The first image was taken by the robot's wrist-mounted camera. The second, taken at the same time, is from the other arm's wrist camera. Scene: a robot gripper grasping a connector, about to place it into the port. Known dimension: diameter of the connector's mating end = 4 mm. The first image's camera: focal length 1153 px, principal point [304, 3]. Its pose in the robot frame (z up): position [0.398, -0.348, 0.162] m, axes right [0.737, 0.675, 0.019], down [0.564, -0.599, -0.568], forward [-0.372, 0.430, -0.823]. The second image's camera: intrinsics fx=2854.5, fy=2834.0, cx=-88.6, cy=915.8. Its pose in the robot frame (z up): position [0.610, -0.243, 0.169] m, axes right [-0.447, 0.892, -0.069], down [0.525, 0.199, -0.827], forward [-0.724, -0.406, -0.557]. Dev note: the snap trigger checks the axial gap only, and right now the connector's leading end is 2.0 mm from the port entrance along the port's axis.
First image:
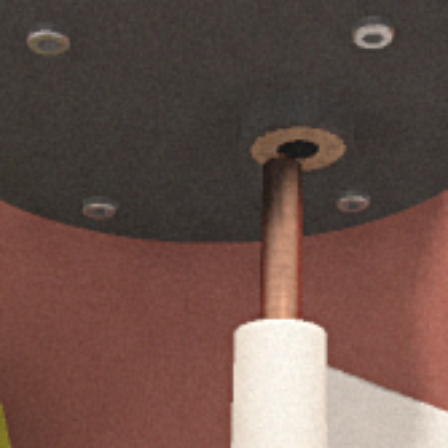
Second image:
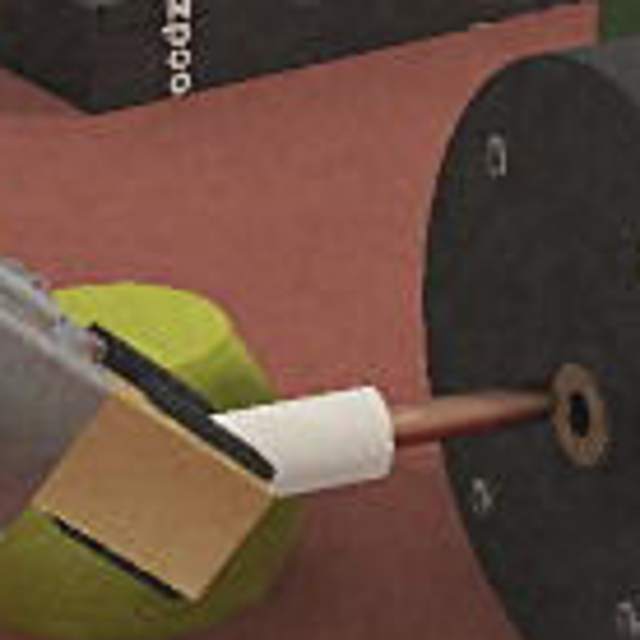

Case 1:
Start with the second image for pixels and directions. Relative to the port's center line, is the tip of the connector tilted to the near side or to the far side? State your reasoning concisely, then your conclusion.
Tip at [551, 398]
20 mm back along its center line: [354, 435]
If it were straight, that would be at [357, 437]
The difference has a component of 2.9 px to the far side
At about 4.32 px/mm, that's 2.9 / 4.32 = 0.7 mm
Its tail end leans asin(0.7 / 20) = 2° that way, so its tip points to the near side
Answer: near side

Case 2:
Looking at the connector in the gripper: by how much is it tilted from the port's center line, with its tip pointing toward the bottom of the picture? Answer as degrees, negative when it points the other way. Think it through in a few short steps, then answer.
Tip at [551, 398]
20 mm back along its center line: [354, 435]
If it were straight, that would be at [357, 437]
The difference has a component of 3.0 px toward the top of the picture
At about 10.79 px/mm, that's 3.0 / 10.79 = 0.3 mm
Its tail end leans asin(0.3 / 20) = 1° that way, so its tip points toward the bottom of the picture
Answer: 1

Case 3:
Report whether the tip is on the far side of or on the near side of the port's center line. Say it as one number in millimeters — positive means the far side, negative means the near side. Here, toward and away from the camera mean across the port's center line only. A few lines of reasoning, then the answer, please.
The second image: tip at [551, 398], port at [578, 414]
The first image: tip at [282, 161], port at [297, 149]
Let g be the gap along the axis, d the offset away from the second image's camera, and s the offset downward in the second image
s ≈ -2.1 mm
In the second image it looks 2.2 mm out along the axis: 0.89 g + 0.46 d = 2.2
In the first image it looks -1.6 mm across the axis (right is positive): -0.9 d + 0.43 s = -1.6
Solving: g = 2.1 mm, d = 0.8 mm
Answer: 0.8
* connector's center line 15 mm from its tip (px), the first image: [280, 303]
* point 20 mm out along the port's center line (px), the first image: [304, 338]
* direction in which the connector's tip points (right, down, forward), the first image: [0.00, -0.82, 0.57]
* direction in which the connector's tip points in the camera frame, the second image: [0.96, -0.21, 0.19]
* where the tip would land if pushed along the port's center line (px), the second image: [571, 394]
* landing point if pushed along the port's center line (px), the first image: [281, 143]

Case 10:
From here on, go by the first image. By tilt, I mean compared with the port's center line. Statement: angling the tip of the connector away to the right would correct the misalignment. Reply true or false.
false
